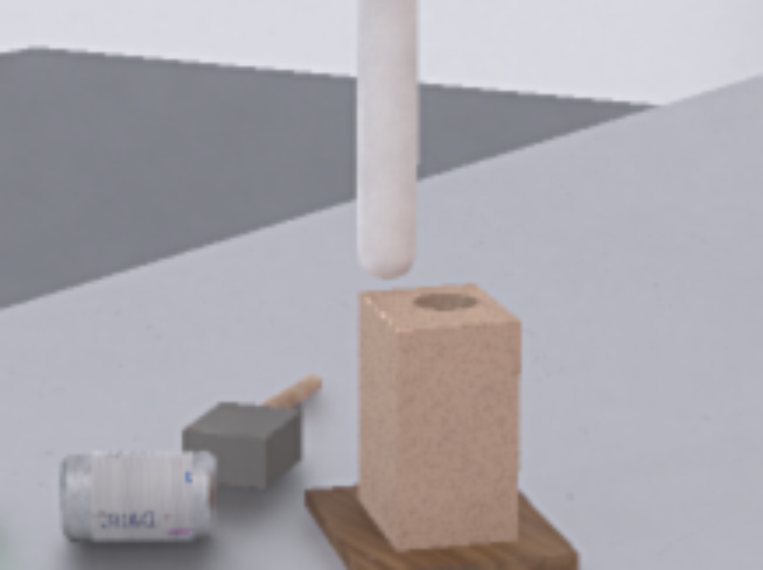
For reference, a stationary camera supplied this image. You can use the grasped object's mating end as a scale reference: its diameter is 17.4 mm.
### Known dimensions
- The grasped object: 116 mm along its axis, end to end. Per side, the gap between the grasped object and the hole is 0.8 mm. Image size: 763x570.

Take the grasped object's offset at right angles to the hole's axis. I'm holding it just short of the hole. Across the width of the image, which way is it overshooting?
To the left.
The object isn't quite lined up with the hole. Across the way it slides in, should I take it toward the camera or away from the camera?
toward
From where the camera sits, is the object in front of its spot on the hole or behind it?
behind
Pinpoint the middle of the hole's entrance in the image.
(445, 302)
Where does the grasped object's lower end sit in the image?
(387, 278)
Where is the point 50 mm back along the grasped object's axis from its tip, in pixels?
(387, 110)
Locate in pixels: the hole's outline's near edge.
(445, 310)
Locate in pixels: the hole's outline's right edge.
(478, 302)
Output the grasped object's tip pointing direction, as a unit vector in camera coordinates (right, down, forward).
[0.04, 0.96, 0.29]
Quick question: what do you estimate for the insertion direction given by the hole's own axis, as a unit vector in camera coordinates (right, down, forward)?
[0.04, 0.96, 0.29]
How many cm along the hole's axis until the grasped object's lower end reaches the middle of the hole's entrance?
0.3 cm
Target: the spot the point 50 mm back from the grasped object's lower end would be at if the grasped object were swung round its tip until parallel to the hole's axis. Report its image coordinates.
(387, 110)
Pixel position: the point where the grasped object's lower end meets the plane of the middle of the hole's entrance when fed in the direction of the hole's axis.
(387, 289)
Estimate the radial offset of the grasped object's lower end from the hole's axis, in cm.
2.2 cm
